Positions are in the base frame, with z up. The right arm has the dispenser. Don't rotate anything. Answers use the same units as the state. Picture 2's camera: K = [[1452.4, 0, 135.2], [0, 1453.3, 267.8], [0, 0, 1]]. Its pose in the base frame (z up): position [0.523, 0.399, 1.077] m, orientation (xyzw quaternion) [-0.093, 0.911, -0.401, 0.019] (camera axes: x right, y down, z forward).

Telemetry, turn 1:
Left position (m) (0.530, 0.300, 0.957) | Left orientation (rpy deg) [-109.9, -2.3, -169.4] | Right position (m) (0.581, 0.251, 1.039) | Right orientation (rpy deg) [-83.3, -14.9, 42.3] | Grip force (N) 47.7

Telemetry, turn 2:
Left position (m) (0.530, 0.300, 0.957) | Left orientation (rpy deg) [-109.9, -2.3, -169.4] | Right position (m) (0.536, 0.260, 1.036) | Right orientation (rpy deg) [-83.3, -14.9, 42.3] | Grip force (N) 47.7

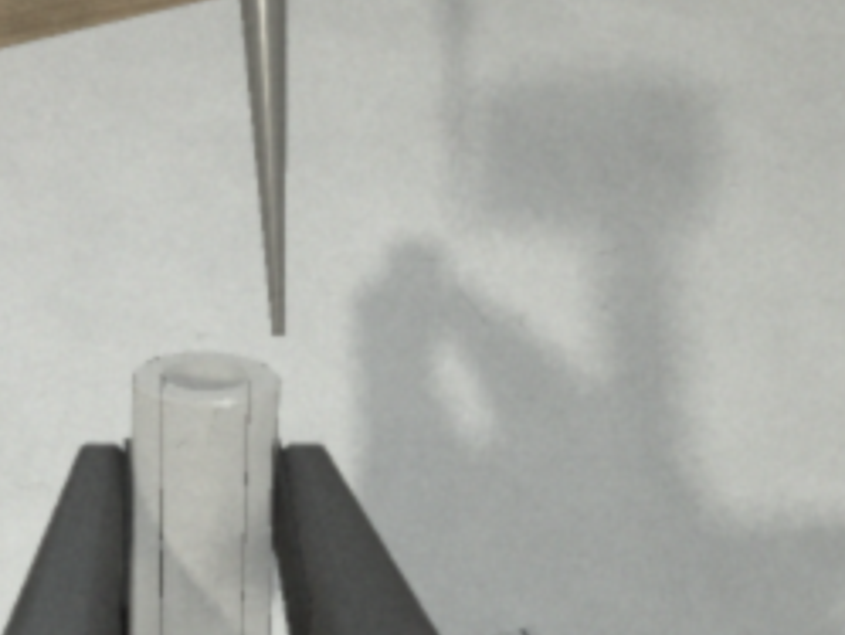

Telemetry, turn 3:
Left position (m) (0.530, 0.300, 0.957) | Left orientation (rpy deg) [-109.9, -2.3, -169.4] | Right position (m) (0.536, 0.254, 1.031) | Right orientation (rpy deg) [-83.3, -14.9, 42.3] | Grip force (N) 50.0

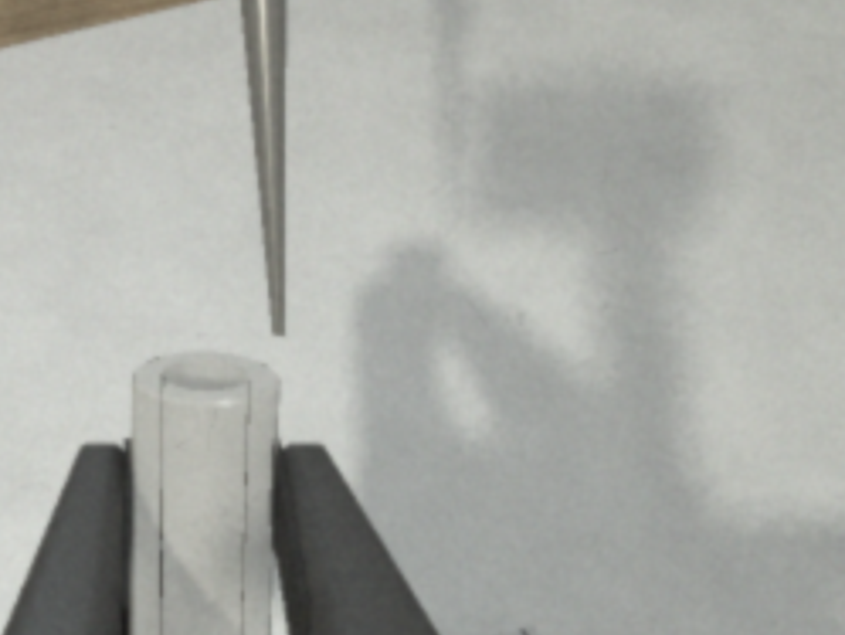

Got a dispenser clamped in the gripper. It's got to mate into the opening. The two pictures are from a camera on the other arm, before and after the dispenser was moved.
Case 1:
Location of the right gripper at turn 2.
(0.536, 0.260, 1.036)

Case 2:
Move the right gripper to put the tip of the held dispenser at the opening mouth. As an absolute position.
(0.543, 0.261, 1.031)

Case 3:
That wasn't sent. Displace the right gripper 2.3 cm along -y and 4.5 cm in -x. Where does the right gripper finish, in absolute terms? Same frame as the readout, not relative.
(0.491, 0.231, 1.031)
